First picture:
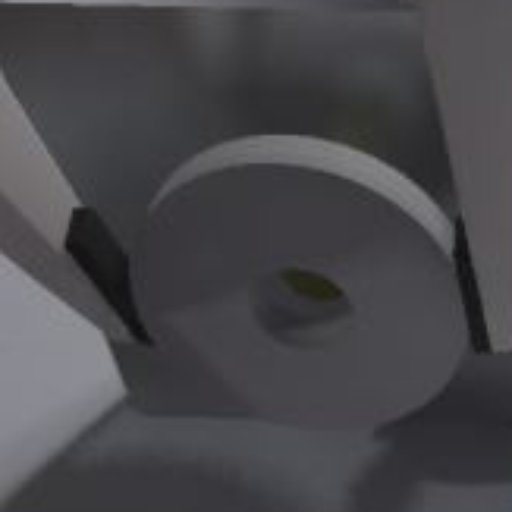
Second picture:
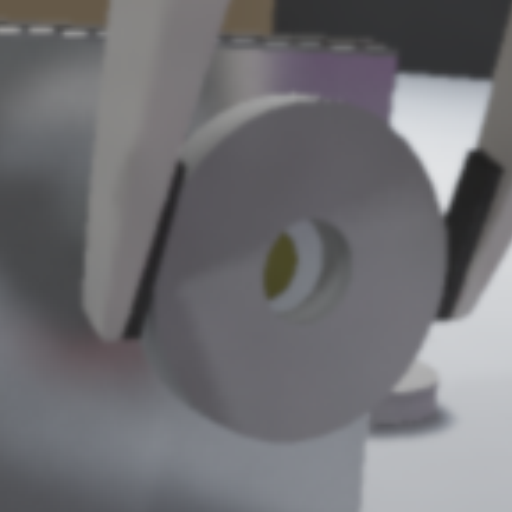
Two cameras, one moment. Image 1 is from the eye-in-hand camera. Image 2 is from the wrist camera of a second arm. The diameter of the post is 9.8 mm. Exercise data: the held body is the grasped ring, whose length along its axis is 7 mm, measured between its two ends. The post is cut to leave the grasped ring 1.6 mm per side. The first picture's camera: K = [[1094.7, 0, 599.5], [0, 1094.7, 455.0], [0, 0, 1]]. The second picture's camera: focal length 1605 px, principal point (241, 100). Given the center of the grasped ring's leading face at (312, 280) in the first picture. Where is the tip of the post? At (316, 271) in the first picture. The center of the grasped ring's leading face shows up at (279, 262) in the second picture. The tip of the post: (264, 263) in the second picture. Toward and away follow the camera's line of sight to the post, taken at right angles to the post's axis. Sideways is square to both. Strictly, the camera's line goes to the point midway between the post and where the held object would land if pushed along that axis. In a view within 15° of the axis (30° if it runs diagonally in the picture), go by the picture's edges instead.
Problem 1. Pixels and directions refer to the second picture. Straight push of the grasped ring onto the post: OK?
Yes. It's lined up and straight, so slide it straight on.
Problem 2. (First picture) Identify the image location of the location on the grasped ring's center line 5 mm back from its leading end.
(304, 303)
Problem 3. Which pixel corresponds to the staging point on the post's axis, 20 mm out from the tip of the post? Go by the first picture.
(282, 369)
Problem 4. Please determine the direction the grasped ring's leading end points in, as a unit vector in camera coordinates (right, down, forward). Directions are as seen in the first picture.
[0.00, -0.71, 0.71]
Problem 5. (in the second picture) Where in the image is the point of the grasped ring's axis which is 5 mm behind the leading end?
(301, 269)
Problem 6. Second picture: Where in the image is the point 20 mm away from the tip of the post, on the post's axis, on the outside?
(354, 296)
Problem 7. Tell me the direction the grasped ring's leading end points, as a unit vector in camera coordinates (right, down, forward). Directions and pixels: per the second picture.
[-0.52, -0.10, 0.85]
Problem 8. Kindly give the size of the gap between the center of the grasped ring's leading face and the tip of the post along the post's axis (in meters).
0.0031 m
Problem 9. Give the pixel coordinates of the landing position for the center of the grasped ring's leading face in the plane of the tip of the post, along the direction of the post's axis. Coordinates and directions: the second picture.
(266, 257)
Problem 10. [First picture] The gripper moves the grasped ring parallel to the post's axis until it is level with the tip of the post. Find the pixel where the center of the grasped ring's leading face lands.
(316, 266)
